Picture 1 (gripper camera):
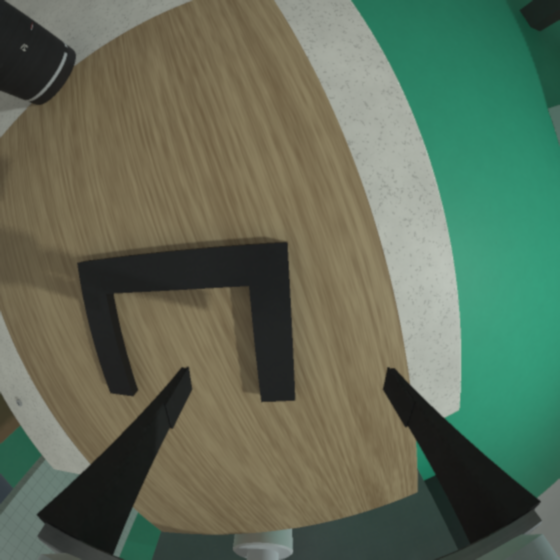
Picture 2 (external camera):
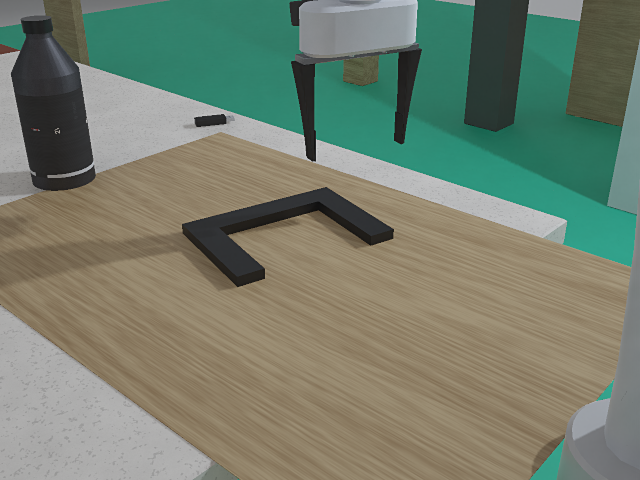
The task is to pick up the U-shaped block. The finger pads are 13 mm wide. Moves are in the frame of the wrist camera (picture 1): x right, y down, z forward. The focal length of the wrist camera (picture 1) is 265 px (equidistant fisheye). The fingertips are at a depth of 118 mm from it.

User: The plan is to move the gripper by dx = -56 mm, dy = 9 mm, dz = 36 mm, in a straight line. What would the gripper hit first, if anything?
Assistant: Nothing

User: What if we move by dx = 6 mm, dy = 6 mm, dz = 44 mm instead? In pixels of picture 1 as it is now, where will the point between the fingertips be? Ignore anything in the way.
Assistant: [296, 365]

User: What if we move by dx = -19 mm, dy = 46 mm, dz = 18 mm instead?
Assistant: [255, 440]

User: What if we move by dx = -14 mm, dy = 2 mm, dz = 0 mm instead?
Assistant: [260, 386]
